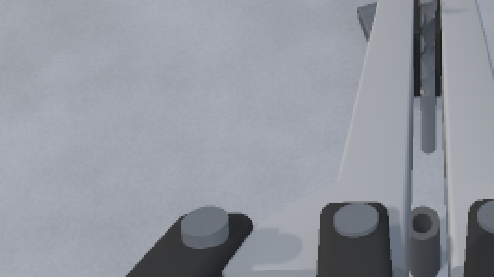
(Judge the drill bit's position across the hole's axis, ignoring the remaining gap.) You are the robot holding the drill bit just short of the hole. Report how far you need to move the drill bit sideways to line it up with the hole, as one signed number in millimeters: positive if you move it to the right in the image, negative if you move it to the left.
-2.0 mm
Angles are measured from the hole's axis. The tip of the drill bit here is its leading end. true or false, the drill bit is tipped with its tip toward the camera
false
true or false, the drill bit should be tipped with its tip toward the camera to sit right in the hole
true
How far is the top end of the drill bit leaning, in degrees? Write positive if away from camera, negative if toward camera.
-3.8°
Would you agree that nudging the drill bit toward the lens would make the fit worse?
No
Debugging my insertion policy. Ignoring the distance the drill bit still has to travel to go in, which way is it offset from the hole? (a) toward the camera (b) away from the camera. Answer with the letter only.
b
